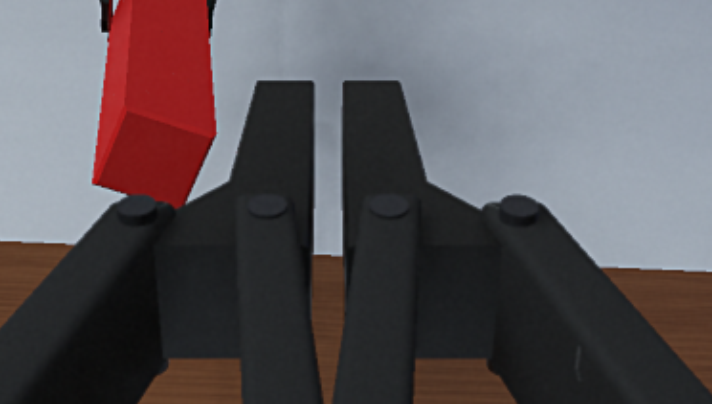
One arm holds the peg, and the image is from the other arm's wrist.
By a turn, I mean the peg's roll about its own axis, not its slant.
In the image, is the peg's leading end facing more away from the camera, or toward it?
toward

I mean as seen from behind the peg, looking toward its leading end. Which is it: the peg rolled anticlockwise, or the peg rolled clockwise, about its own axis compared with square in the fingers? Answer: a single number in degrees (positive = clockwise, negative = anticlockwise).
-18
